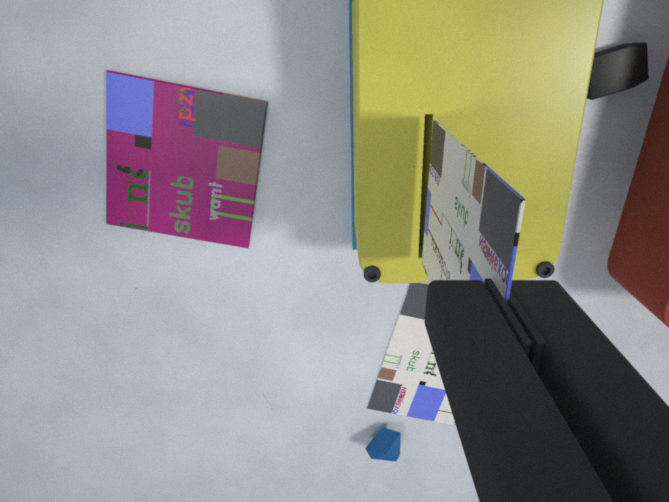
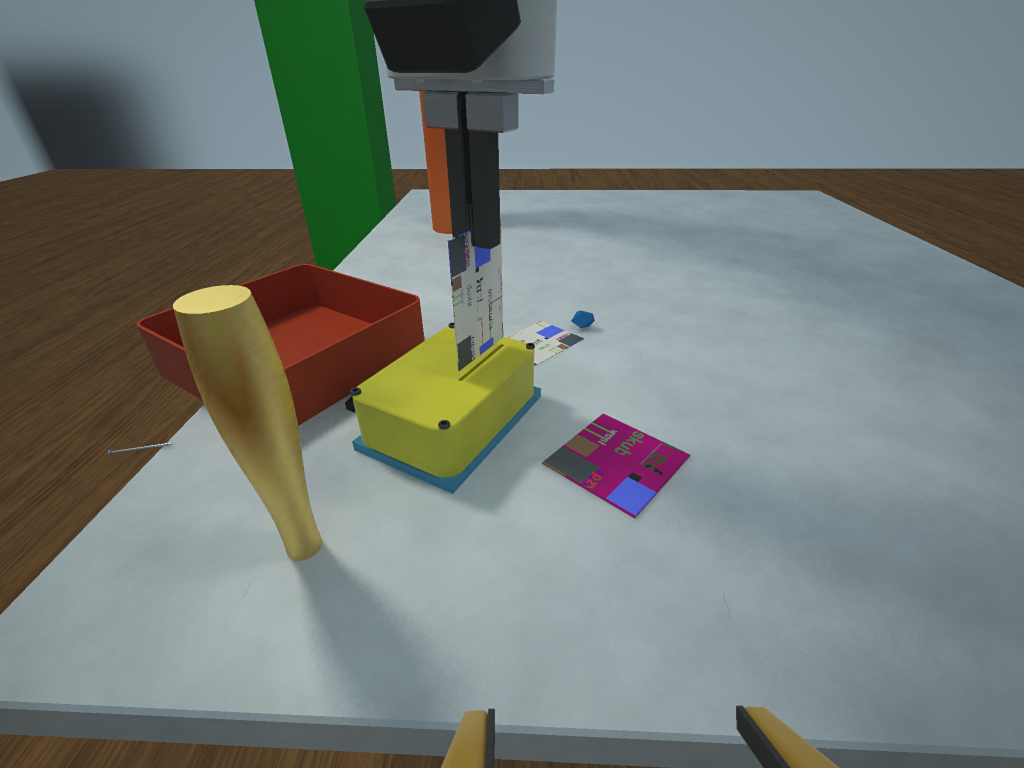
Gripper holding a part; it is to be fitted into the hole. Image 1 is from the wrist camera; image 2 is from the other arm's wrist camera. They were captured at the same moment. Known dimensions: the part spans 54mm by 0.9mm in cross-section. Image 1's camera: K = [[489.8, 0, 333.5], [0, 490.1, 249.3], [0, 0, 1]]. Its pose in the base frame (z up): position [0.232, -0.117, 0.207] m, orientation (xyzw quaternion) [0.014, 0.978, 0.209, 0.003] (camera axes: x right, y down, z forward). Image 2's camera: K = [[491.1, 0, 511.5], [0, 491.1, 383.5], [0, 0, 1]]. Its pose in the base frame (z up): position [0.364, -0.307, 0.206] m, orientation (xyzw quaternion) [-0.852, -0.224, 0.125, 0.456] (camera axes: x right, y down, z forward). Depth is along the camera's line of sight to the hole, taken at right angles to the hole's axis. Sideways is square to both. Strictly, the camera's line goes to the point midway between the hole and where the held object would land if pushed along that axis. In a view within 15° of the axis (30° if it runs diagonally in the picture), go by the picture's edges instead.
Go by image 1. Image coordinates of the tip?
[428, 195]

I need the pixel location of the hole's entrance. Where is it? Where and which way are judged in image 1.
[425, 190]

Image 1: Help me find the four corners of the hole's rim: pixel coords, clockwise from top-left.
[425, 114], [433, 114], [425, 258], [418, 258]

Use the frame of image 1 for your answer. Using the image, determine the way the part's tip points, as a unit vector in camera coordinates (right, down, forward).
[0.00, -0.41, 0.91]

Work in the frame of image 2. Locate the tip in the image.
[482, 353]

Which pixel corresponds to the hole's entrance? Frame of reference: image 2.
[482, 361]

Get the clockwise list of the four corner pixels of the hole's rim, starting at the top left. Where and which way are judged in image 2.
[457, 379], [501, 343], [504, 344], [461, 380]

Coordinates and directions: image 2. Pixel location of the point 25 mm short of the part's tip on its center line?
[480, 320]

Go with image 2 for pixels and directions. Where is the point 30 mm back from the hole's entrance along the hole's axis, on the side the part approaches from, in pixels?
[480, 322]

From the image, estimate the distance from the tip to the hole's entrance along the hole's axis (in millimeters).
6

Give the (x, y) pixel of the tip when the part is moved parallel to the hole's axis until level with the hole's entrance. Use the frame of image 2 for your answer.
[482, 361]

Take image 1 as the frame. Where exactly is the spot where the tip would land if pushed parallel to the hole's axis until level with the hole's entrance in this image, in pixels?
[425, 190]

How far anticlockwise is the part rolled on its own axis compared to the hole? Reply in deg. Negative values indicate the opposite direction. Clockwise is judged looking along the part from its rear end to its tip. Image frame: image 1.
-2
